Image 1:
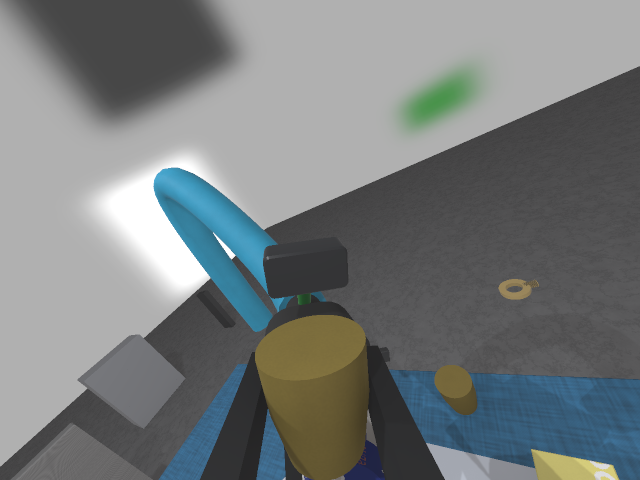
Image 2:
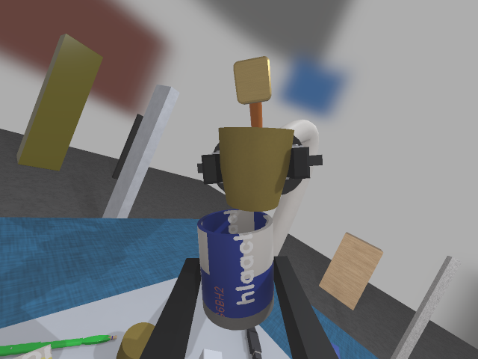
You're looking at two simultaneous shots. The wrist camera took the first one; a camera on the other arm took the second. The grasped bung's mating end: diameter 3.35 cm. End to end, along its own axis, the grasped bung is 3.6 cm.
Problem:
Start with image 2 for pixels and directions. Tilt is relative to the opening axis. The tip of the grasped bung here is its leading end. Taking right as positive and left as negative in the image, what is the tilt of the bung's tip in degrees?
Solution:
-4°
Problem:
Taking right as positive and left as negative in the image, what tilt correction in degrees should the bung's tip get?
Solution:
4°
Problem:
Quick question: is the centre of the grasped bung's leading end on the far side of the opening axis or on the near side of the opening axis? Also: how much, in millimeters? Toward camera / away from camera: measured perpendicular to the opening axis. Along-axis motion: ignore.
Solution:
Far side, 3 mm
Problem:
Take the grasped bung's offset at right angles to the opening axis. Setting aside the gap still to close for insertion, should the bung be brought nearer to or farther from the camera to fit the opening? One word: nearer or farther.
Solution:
nearer
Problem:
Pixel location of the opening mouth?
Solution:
(235, 219)
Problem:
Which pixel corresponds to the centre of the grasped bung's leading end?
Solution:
(252, 201)
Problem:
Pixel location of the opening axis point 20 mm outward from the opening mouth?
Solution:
(233, 180)
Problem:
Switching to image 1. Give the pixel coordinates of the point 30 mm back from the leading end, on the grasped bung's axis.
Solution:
(313, 358)
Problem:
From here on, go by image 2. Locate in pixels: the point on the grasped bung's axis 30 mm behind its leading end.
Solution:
(255, 143)
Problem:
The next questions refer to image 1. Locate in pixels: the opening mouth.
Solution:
(350, 440)
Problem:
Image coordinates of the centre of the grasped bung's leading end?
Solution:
(326, 437)
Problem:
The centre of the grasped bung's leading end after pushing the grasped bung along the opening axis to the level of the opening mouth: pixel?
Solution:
(327, 455)
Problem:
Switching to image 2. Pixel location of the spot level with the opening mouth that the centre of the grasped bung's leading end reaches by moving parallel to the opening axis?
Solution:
(252, 216)
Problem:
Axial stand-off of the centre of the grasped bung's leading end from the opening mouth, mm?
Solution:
8 mm
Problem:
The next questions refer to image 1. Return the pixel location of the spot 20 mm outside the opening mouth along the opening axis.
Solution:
(348, 395)
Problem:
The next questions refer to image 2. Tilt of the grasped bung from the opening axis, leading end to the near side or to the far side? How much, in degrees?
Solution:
Far side, 5 degrees
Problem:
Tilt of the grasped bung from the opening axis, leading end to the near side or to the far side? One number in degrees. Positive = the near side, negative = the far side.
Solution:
-5
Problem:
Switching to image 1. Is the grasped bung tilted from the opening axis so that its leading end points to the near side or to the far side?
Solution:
Near side
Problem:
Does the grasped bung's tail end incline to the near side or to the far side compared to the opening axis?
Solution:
Far side
